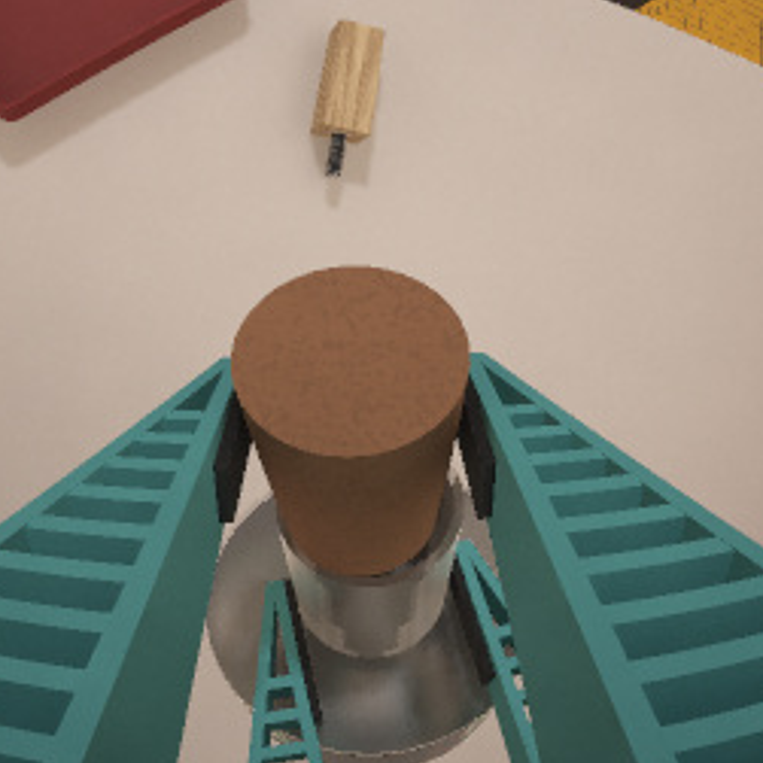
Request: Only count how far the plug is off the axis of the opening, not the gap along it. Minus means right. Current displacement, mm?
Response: 1.5 mm
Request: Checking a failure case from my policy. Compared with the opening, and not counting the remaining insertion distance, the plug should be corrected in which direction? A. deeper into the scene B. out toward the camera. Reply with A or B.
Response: A
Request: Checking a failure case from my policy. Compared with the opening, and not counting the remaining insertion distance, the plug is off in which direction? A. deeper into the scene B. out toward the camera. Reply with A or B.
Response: B
